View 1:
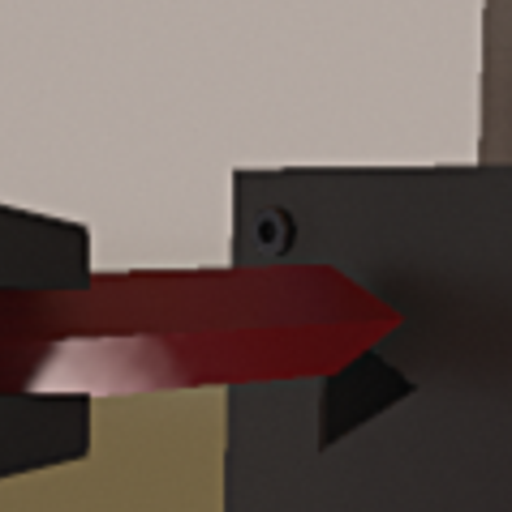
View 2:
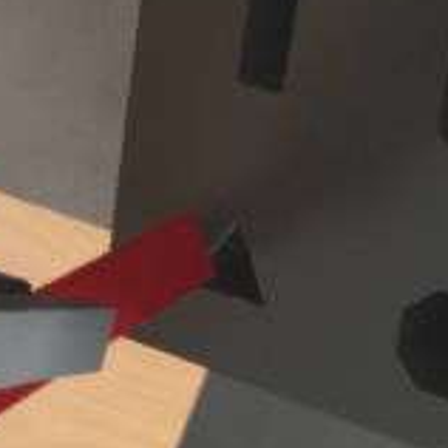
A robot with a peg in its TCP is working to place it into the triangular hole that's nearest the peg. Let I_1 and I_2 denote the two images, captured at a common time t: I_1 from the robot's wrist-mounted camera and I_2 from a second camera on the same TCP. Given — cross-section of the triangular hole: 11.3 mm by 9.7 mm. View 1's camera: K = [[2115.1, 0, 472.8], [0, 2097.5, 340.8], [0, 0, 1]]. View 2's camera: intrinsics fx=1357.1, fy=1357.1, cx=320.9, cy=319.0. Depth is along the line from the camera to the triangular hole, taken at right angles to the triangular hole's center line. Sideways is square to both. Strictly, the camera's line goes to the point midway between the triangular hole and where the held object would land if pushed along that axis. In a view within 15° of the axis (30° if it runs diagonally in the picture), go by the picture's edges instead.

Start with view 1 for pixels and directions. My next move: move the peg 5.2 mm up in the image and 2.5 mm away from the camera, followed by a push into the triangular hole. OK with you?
Not yet. That move goes the wrong way. Swing the peg's rear end 3° up in the image, pivoting on its leading end. Turn it 2° clockwise, as seen from its rear end. Shift the peg 5.2 mm down in the image and 2.5 mm away from the camera. Then push it straight in.
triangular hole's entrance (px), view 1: (352, 382)
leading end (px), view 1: (355, 319)
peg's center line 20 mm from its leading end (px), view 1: (174, 330)
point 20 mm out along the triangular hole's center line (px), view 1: (175, 386)
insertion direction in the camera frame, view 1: [0.62, 0.00, 0.79]
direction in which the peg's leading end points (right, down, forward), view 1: [0.62, -0.05, 0.78]
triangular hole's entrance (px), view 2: (229, 271)
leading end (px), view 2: (186, 247)
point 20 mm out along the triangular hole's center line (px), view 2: (147, 316)
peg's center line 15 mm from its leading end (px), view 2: (128, 280)
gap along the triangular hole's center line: 2.4 mm
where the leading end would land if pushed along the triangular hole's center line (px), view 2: (195, 243)
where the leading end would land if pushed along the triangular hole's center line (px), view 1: (375, 319)
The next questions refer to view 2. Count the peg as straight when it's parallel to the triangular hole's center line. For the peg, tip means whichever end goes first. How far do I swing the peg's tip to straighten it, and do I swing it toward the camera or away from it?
2°, toward the camera
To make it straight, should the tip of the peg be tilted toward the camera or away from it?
The tip should be tilted 2° toward the camera.
